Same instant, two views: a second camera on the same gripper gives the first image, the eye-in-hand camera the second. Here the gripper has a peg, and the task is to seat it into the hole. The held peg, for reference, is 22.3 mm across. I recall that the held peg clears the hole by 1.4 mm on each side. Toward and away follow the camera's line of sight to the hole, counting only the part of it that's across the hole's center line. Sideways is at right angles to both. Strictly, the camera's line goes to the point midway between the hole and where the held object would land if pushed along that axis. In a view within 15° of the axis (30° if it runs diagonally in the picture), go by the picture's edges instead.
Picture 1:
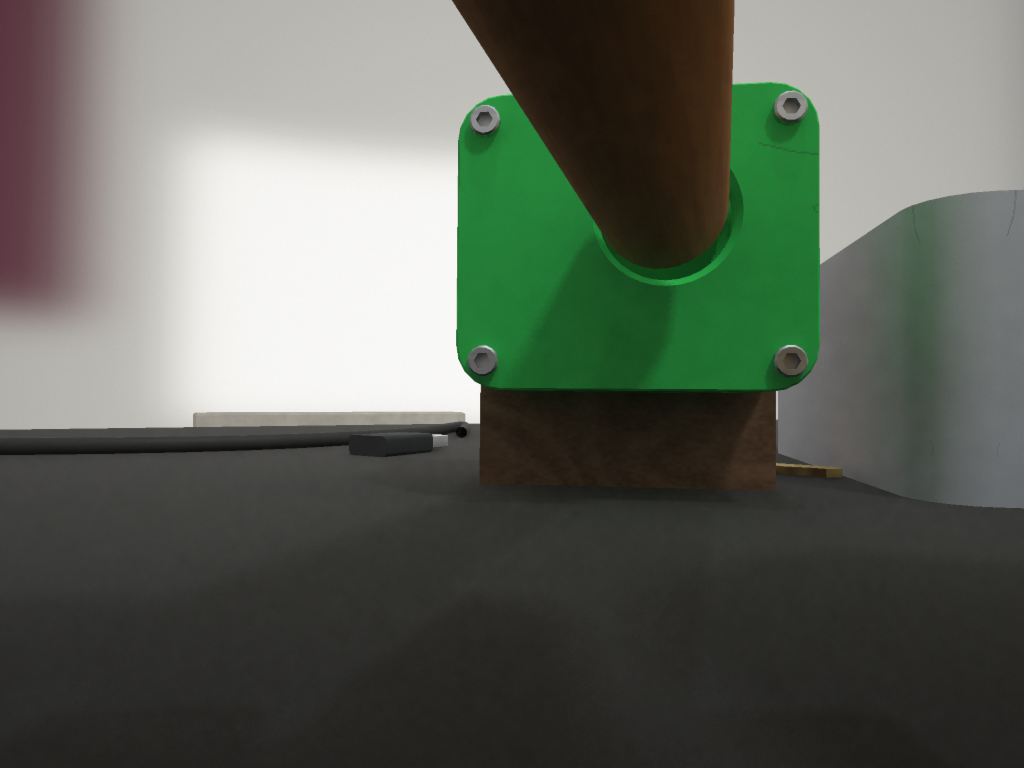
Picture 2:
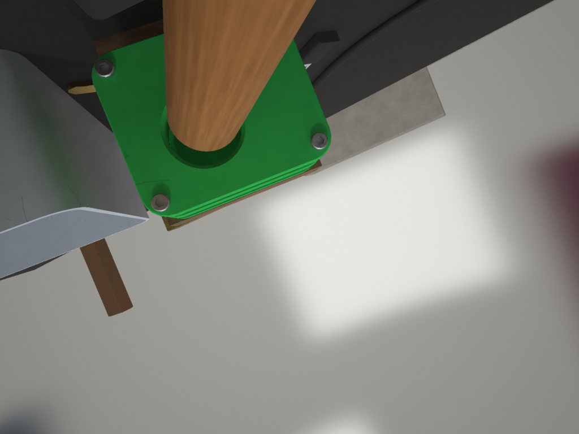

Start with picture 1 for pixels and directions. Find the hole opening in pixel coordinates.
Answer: (666, 211)

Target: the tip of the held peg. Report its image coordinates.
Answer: (663, 209)

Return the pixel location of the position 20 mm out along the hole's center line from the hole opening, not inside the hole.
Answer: (681, 175)

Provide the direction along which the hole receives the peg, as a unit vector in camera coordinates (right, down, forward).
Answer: [0.12, 0.02, 0.99]

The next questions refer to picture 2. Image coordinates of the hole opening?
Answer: (203, 127)

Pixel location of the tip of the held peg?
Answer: (203, 117)

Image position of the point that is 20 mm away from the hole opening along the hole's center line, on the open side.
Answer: (195, 107)

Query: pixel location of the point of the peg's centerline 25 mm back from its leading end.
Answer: (212, 85)

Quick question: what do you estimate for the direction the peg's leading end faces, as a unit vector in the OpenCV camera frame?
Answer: [-0.30, 0.07, 0.95]

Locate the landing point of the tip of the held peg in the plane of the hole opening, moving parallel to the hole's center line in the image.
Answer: (205, 122)

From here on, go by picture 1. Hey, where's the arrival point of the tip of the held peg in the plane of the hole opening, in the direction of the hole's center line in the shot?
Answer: (659, 217)

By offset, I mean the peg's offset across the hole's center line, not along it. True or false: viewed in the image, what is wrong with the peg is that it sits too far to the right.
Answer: False

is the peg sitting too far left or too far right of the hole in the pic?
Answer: too far left

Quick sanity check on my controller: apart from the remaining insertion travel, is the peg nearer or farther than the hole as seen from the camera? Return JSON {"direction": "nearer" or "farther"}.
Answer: {"direction": "nearer"}

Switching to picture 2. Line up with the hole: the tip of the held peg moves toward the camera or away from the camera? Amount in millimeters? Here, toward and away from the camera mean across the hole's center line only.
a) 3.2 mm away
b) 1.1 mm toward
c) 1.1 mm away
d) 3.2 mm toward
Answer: b

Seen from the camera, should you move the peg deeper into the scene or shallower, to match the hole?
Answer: Shallower
